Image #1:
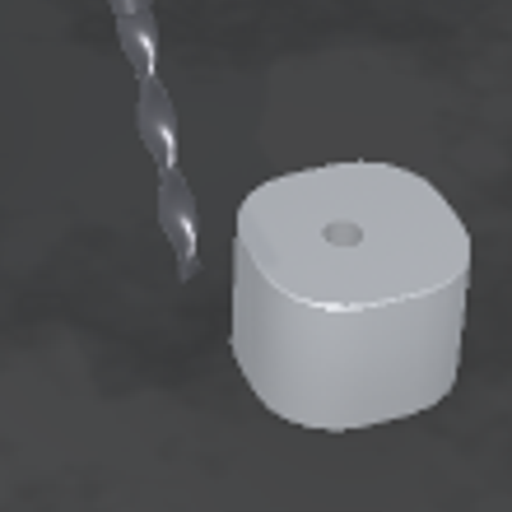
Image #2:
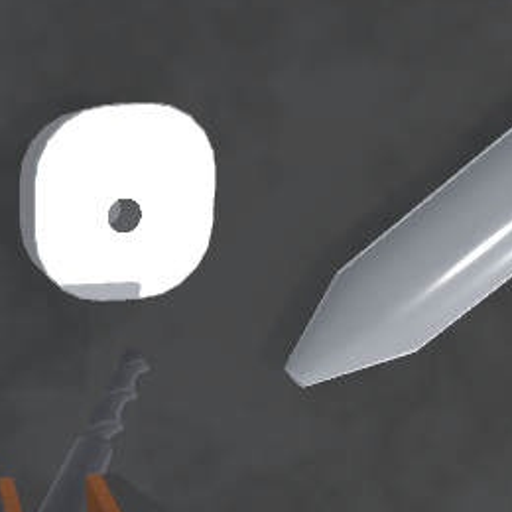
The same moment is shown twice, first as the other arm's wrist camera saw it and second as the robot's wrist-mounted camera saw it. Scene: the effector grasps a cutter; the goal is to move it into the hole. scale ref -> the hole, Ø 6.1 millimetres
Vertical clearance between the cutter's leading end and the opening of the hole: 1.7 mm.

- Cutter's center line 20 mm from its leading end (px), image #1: (162, 146)

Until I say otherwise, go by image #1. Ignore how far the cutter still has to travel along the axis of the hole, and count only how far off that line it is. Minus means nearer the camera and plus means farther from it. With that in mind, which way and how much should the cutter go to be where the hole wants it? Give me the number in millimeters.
+12.9 mm

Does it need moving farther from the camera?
Yes.
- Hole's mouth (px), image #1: (343, 233)
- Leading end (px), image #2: (136, 359)

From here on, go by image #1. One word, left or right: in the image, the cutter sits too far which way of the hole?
left

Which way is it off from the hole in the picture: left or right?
Left
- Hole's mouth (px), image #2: (124, 215)

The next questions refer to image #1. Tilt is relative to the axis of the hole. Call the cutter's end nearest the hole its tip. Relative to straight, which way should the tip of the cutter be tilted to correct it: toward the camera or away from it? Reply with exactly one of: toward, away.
away

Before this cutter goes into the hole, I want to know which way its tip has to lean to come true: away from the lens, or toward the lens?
Away from the lens

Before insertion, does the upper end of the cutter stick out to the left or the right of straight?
left
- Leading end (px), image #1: (190, 272)
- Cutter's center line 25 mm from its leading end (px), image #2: (112, 409)
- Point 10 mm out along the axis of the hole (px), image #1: (347, 182)
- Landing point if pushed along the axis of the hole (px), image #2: (134, 357)
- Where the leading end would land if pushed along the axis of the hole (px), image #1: (189, 281)
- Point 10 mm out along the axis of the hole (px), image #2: (137, 219)

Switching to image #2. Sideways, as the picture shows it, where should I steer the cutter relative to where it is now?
Further left

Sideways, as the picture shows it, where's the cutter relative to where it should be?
Too far right

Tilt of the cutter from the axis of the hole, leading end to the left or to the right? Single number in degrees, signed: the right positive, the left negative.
20

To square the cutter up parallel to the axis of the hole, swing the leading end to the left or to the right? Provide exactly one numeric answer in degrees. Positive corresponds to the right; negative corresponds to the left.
-20
